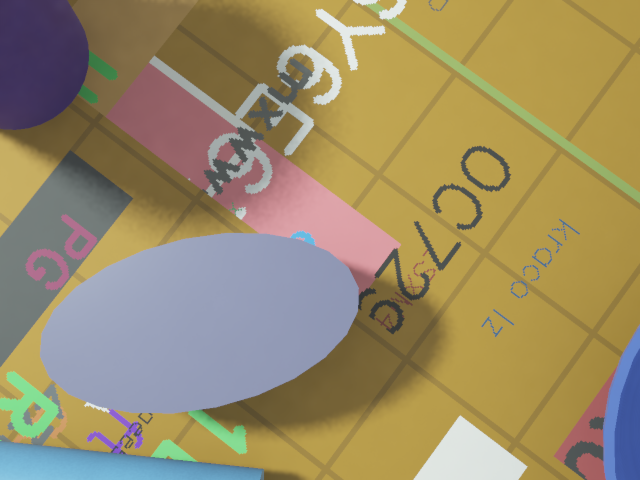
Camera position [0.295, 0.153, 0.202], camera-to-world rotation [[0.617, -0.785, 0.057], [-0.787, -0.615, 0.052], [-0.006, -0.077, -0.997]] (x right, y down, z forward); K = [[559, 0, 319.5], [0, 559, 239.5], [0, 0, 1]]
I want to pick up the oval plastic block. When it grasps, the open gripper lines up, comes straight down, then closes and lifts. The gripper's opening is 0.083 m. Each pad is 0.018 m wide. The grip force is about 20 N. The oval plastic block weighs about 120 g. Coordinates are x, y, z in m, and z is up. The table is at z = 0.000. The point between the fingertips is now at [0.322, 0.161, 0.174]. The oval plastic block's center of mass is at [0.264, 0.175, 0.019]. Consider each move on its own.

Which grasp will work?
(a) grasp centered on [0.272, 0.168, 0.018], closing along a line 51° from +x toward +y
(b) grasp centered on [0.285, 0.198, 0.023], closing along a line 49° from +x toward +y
(a)
